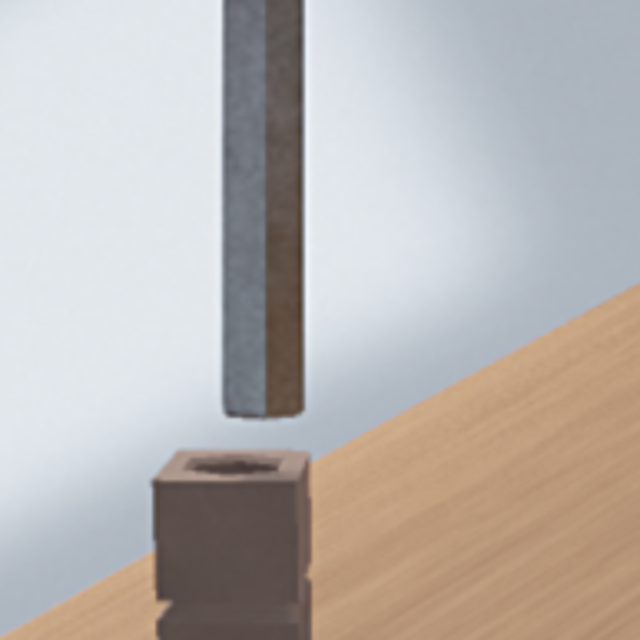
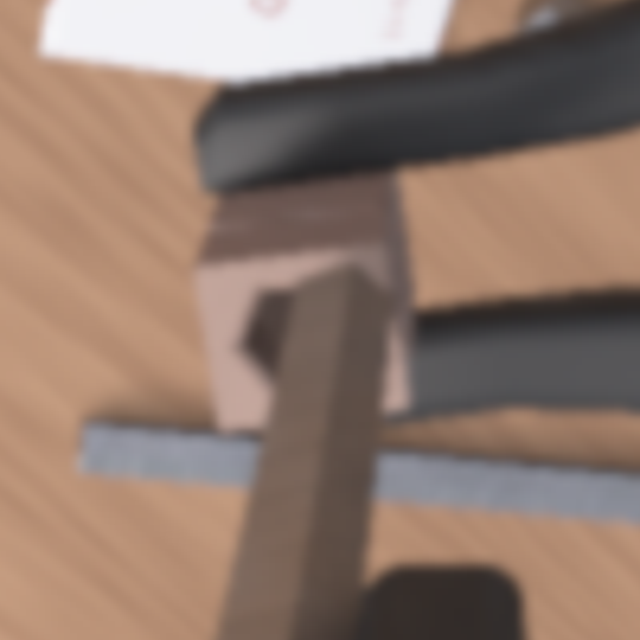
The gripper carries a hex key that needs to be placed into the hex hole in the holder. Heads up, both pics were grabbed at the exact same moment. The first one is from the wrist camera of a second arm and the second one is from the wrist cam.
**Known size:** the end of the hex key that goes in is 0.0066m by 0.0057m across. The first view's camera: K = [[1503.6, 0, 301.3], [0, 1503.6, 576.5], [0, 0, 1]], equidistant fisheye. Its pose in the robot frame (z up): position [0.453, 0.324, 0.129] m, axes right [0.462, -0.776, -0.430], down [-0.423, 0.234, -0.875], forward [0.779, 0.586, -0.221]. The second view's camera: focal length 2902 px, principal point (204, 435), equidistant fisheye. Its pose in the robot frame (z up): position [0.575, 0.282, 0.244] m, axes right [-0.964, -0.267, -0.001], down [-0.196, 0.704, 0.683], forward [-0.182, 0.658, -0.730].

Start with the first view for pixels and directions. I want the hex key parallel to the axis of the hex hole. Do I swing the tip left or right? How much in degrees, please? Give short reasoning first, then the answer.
Tip at (262, 413)
20 mm back along its center line: (262, 129)
If it were straight, that would be at (259, 129)
The difference has a component of 2.7 px right
At about 14.53 px/mm, that's 2.7 / 14.53 = 0.2 mm
Its rear end leans asin(0.2 / 20) = 1° that way, so its tip points left
Answer: Right, 1°
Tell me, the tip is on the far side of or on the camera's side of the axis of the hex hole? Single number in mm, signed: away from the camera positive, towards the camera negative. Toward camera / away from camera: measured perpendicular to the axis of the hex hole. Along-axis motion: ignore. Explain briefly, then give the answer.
The first view: tip at (262, 413), hex hole at (234, 464)
The second view: tip at (342, 313), hex hole at (301, 338)
Let g be the gap along the axis, d the offset away from the first view's camera, and s the offset to the right in the first view
s ≈ 2.0 mm
In the first view it looks 3.5 mm out along the axis: 0.98 g + 0.2 d = 3.5
In the second view it looks 2.0 mm across the axis (right is positive): -0.9 d - 0.44 s = 2.0
Solving: g = 4.2 mm, d = -3.2 mm
Answer: -3.2
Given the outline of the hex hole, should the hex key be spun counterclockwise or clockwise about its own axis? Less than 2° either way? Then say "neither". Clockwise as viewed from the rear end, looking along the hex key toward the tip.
Clockwise
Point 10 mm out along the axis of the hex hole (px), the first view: (232, 328)
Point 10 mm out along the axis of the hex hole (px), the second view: (291, 389)
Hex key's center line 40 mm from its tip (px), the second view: (301, 552)
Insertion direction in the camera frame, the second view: [0.09, -0.31, 0.95]
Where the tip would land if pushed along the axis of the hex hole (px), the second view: (345, 293)
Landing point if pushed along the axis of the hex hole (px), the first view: (262, 472)
